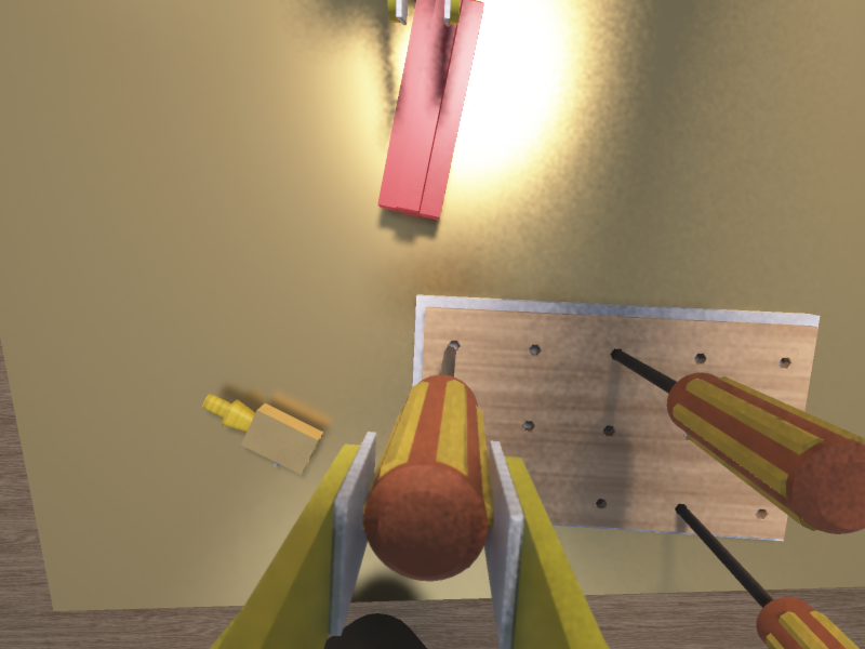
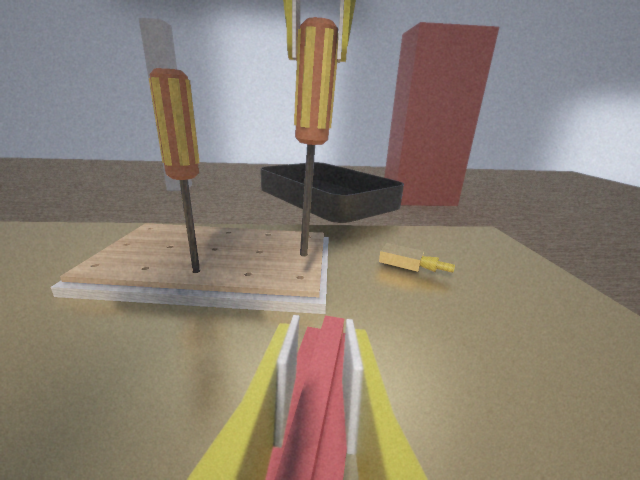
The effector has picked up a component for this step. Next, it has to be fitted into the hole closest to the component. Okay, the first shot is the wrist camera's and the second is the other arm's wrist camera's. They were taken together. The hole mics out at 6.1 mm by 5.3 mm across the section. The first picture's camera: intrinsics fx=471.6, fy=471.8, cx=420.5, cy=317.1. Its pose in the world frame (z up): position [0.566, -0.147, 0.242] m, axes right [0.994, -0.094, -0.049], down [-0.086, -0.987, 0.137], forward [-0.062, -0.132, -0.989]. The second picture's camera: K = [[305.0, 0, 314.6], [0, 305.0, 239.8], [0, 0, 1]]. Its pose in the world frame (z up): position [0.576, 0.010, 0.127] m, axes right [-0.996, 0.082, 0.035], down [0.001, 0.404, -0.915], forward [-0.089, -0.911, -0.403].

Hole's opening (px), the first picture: (454, 346)
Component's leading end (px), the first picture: (450, 351)
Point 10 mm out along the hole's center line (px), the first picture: (454, 350)
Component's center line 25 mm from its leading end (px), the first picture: (448, 363)
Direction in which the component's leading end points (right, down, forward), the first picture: [0.09, -0.14, 0.99]
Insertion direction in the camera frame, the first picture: [0.05, -0.14, 0.99]
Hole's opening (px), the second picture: (300, 277)
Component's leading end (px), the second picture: (303, 255)
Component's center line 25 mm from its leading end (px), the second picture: (305, 224)
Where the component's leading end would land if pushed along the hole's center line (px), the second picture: (303, 278)
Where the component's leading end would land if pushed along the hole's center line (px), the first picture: (449, 343)
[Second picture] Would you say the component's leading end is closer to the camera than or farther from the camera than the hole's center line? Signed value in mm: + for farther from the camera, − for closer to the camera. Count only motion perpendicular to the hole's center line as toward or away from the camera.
-1.5
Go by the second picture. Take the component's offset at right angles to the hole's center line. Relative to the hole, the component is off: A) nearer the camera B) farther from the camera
A
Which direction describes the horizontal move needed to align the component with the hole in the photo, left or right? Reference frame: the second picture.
Left
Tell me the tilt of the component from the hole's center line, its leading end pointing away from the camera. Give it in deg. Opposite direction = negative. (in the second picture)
0
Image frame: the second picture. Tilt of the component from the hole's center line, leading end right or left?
Left
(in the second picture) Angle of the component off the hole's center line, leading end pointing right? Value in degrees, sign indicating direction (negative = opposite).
-2
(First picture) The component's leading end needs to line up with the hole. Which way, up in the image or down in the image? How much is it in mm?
1.4 mm down
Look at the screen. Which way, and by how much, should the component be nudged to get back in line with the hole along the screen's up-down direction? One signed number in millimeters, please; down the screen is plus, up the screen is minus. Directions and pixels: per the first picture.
+1.4 mm
